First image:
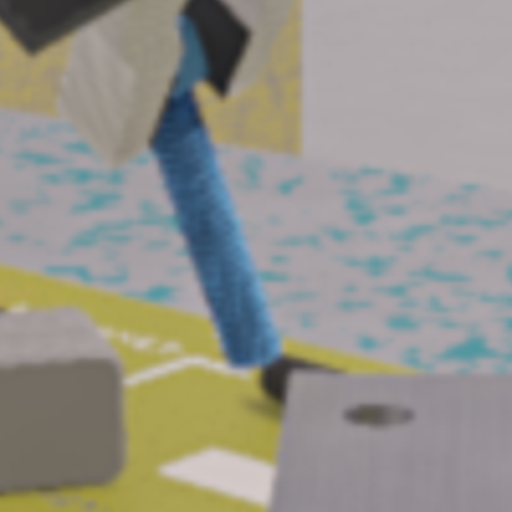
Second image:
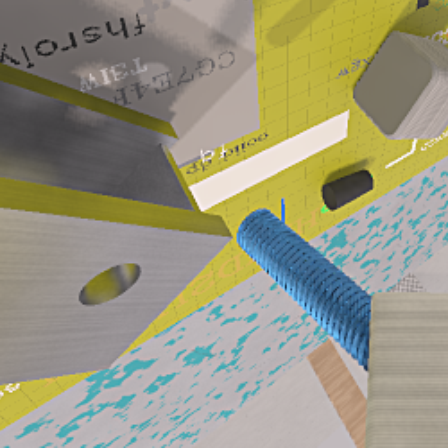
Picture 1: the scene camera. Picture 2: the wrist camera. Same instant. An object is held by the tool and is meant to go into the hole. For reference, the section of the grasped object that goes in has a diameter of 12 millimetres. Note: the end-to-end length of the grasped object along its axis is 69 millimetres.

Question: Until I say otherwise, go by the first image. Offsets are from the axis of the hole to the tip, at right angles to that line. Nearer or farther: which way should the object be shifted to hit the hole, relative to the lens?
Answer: Nearer
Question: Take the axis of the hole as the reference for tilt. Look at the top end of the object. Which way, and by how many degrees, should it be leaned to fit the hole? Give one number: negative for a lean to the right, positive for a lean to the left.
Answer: -17°
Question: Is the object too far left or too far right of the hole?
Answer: left
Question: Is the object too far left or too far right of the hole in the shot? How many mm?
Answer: Left, 23.8 mm
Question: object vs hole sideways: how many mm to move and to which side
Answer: 23.8 mm, right
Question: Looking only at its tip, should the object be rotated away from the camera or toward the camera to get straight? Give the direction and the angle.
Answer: Toward the camera, 7°
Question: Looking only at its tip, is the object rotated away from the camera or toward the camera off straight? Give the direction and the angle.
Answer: Away from the camera, 7°
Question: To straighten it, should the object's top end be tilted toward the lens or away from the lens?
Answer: Away from the lens, 7 degrees.
